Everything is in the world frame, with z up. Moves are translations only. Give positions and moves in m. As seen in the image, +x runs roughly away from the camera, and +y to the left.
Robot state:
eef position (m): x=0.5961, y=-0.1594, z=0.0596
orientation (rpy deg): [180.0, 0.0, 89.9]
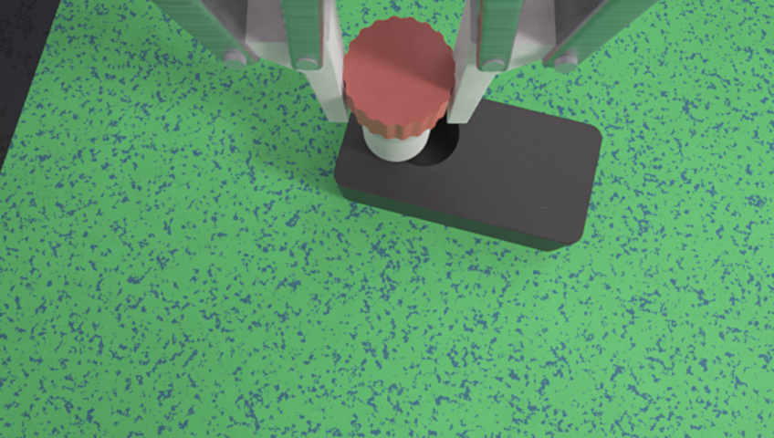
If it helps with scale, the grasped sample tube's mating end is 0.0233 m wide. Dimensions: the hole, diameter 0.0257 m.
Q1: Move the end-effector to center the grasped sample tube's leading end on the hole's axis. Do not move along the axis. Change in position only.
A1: x=0.0000, y=-0.0101, z=0.0000

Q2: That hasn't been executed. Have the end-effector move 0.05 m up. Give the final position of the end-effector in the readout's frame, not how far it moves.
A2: x=0.5961, y=-0.1594, z=0.1096

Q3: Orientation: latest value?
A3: [180.0, 0.0, 89.9]
